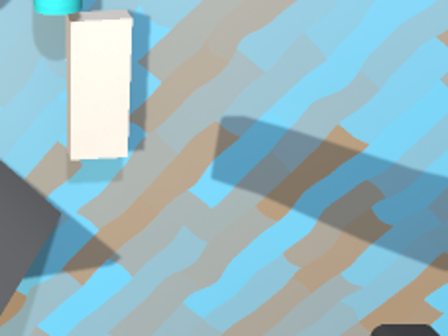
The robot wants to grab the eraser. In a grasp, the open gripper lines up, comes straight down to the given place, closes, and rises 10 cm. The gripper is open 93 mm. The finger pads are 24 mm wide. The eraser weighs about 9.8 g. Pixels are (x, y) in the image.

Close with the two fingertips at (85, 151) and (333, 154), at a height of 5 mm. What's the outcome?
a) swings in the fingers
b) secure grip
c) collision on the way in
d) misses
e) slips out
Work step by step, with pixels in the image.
Way in: a finger hits the eraser at (70, 128).
Answer: c
